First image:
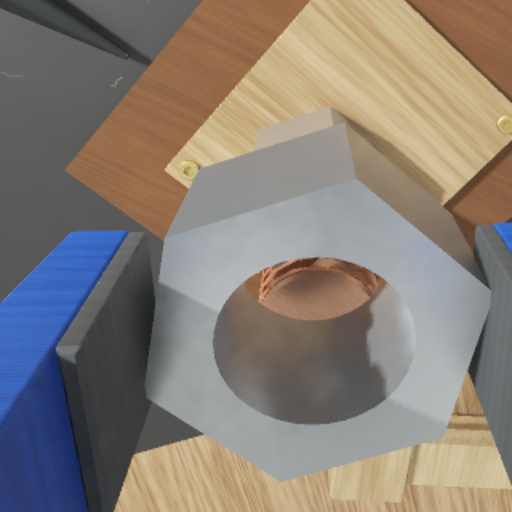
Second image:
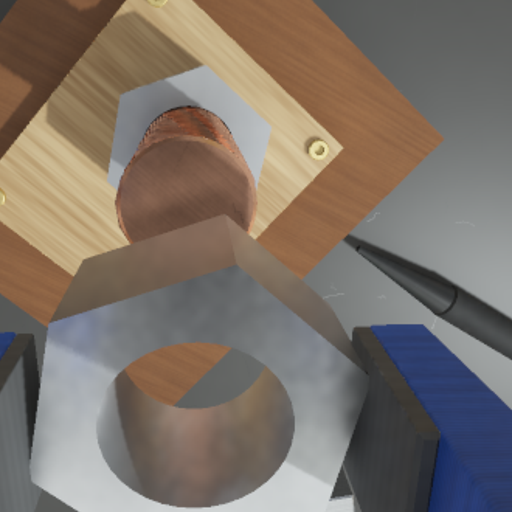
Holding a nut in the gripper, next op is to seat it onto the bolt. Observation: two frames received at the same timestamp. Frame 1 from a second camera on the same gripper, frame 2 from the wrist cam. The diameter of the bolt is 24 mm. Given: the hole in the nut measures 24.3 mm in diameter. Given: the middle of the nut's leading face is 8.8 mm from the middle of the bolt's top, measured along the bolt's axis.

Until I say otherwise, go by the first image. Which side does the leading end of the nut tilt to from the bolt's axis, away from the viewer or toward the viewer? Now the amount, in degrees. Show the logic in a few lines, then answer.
If it were straight, the nut would be seen about 31° from end-on
It's seen about 31° from end-on
Its back end leans 31 - 31 = 0°
Answer: 0°
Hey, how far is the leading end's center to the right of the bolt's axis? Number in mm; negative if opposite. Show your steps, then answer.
Leading end at (313, 254), bolt at (319, 326)
Gap along the axis ≈ 8.8 mm
Pushed straight on, it lands at (313, 227)
Its miss has a component of 4.1 px to the left
Scale that way ≈ 5.65 px/mm
Offset = 4.1 / 5.65 = 0.7 mm
Answer: -0.7
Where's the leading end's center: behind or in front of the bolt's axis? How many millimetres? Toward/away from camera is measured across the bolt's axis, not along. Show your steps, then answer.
The first image: leading end at (313, 254), bolt at (319, 326)
The second image: leading end at (194, 344), bolt at (187, 207)
Let g be the gap along the axis, d the offset away from the first image's camera, and s the offset to the right in the first image
s ≈ -0.7 mm
In the first image it looks -10.5 mm out along the axis: 0.62 g + 0.78 d = -10.5
In the second image it looks 21.8 mm out along the axis: 0.26 g - 0.96 d + 0.05 s = 21.8
Solving: g = 8.7 mm, d = -20.4 mm
Answer: In front, 20.4 mm
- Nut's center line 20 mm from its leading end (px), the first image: (314, 343)
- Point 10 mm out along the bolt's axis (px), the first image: (320, 366)
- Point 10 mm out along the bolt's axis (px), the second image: (186, 225)
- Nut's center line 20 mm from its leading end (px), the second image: (196, 428)
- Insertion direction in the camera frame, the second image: [-0.03, -0.31, 0.95]
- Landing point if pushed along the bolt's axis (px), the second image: (194, 318)
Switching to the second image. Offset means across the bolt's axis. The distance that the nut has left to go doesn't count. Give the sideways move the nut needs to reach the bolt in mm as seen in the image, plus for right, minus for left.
-1.2 mm
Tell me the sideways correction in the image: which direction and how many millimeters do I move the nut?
Left, 1.2 mm
